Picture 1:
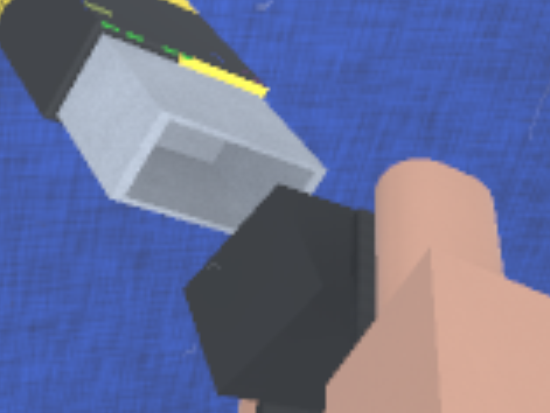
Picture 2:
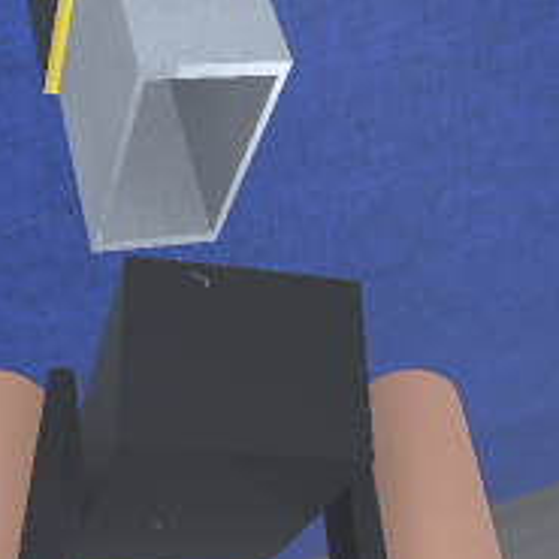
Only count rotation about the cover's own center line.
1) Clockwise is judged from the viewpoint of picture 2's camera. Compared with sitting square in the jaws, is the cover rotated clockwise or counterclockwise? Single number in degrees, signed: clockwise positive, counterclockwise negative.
12
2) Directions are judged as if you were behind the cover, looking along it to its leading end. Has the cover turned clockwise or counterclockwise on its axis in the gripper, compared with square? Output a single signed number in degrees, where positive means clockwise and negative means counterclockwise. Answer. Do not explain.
12
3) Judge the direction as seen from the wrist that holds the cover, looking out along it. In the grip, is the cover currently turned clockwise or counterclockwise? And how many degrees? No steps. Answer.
clockwise, 12 degrees
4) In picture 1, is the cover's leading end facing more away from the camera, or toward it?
away
